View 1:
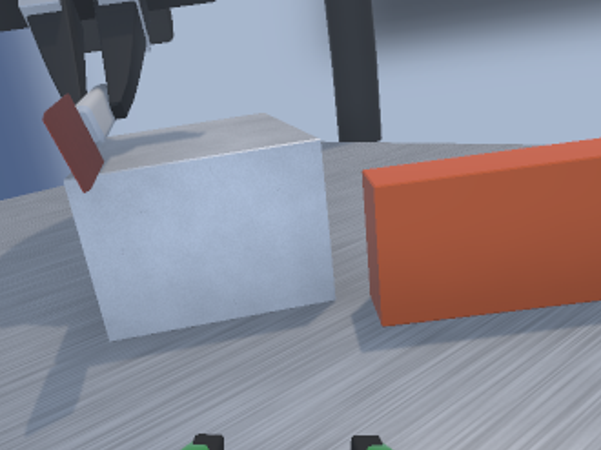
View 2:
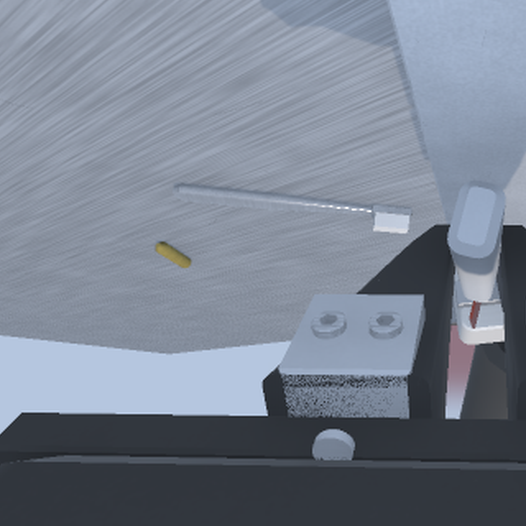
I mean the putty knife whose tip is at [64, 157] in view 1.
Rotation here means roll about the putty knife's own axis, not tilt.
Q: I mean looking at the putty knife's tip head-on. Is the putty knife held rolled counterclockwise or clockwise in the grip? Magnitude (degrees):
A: 14° counterclockwise

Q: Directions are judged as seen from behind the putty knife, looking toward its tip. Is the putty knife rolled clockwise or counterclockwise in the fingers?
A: clockwise

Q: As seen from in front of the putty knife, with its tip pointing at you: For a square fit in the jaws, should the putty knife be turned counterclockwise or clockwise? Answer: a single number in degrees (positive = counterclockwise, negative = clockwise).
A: -14
